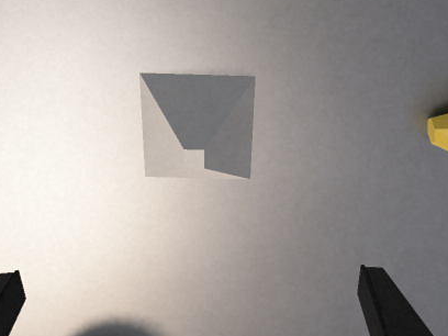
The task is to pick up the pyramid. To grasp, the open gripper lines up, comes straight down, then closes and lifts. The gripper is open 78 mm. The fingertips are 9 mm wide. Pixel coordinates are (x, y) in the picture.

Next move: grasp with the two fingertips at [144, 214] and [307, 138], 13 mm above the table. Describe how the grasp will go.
It slips out of the fingers as they lift.
